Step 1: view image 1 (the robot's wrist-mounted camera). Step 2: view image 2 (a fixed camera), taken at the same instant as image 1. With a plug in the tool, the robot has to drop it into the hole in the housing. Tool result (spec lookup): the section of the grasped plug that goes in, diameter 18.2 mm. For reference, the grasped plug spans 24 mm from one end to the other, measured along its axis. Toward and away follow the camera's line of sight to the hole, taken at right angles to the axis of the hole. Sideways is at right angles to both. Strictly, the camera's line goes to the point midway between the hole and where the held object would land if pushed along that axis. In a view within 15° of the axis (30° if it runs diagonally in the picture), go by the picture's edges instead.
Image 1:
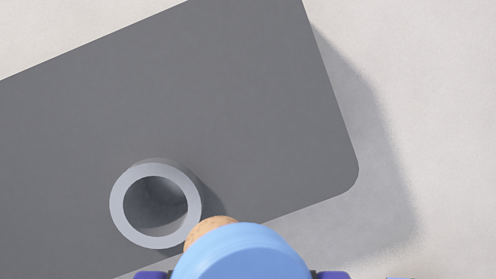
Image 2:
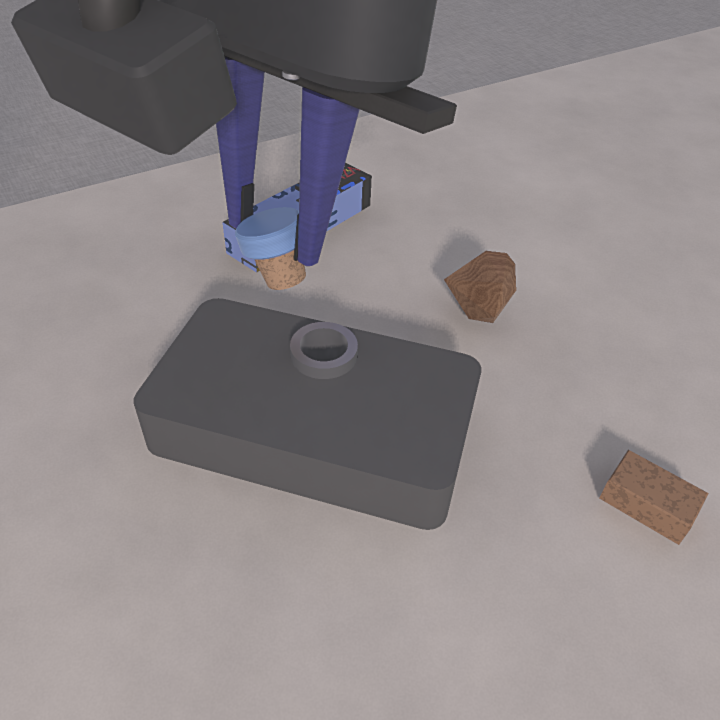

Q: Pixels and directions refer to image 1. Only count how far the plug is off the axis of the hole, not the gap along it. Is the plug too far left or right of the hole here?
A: right
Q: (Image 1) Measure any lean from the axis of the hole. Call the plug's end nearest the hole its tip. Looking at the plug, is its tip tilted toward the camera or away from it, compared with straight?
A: away
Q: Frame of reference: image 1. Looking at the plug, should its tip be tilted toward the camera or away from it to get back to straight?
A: toward
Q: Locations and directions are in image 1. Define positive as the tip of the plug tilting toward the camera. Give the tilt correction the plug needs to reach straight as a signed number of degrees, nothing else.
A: 8
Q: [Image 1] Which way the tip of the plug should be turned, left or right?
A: It should be turned to the right.
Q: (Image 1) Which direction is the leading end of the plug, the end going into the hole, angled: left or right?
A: left
